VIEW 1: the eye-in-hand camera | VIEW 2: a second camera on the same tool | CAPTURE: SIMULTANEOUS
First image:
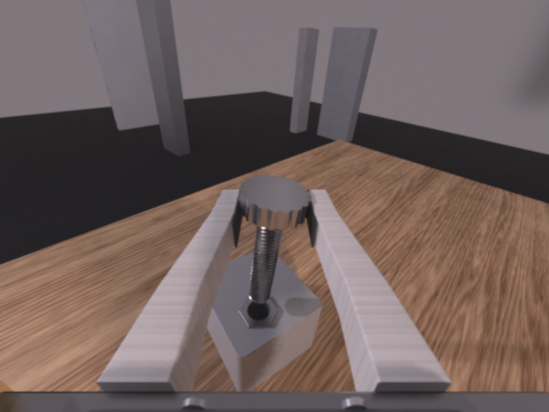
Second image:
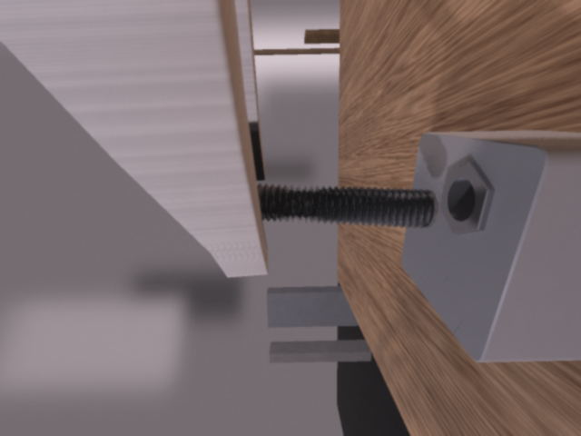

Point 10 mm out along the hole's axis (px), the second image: (434, 200)
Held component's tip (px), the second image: (428, 209)
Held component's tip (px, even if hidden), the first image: (259, 294)
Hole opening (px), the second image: (460, 199)
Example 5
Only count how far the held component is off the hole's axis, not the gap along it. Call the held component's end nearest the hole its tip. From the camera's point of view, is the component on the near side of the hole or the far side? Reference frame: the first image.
The far side.
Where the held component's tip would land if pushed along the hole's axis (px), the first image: (258, 303)
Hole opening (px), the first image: (258, 309)
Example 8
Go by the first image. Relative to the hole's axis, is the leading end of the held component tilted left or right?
Left
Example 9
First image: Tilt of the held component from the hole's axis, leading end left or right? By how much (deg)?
Left, 4.3°
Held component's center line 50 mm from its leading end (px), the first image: (267, 242)
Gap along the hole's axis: 10 mm
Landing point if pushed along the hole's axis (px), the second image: (453, 208)
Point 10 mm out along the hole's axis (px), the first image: (259, 301)
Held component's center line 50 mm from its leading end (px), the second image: (303, 204)
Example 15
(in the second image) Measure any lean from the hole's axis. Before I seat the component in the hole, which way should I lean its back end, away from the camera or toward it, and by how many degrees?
Toward the camera, by 2.6 degrees.
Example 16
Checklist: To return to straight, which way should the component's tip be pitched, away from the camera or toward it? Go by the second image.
The tip should be pitched 2.6° away from the camera.
